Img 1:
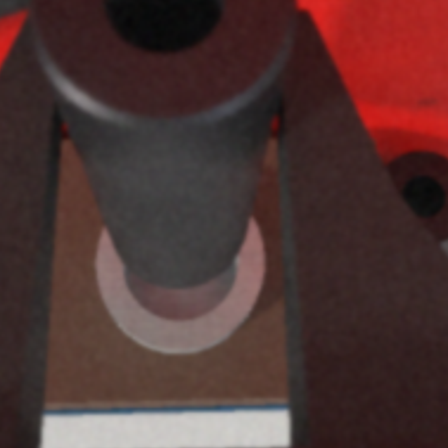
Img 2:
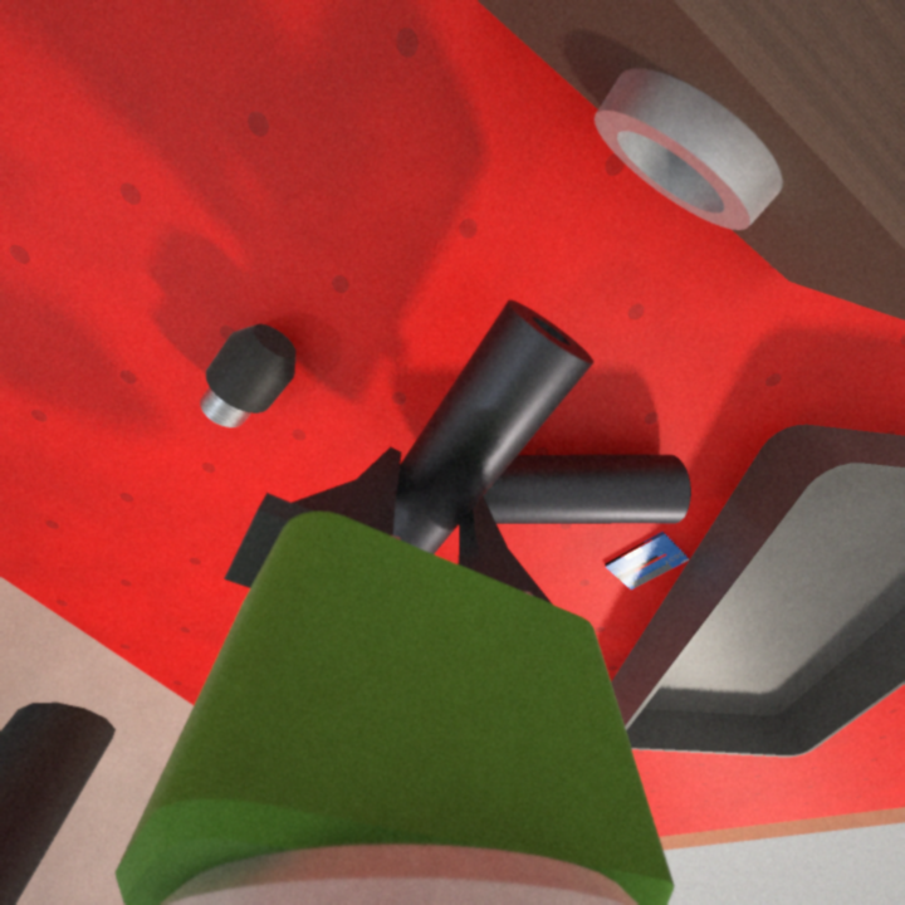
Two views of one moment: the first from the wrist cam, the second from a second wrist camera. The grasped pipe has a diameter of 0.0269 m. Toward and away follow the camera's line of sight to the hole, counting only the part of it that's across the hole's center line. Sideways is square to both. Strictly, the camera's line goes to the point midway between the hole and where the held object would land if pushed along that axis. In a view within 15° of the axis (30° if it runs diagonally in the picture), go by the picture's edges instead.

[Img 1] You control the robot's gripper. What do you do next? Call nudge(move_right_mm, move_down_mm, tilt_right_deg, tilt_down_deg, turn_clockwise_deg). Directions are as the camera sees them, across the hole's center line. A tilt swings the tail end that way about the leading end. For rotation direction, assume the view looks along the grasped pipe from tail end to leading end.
nudge(0.1, 0.0, 0, 0, 0)
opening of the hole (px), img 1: (180, 258)
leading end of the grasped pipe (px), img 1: (178, 215)
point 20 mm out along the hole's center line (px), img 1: (180, 238)
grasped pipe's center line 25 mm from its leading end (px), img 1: (176, 176)
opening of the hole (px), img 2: (669, 173)
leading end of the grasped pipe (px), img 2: (551, 330)
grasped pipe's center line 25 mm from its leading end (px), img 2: (495, 406)
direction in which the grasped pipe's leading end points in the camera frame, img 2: [0.52, -0.71, -0.47]
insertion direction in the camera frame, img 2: [0.53, -0.71, -0.47]
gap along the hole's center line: 0.0390 m
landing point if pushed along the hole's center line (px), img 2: (669, 174)
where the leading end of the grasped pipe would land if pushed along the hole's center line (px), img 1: (180, 258)
